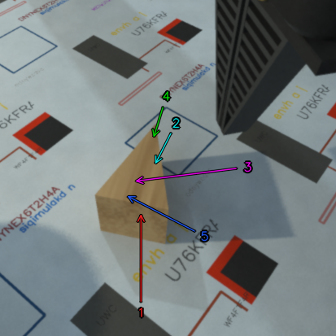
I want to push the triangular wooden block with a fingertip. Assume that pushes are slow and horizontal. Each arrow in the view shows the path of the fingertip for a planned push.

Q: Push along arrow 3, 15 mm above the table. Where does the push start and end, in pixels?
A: From [236, 168] to [136, 181]

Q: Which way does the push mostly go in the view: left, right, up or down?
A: left

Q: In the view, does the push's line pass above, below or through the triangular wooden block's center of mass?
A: Above it

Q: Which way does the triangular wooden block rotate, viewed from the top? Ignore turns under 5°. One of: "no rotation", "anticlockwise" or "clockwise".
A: anticlockwise
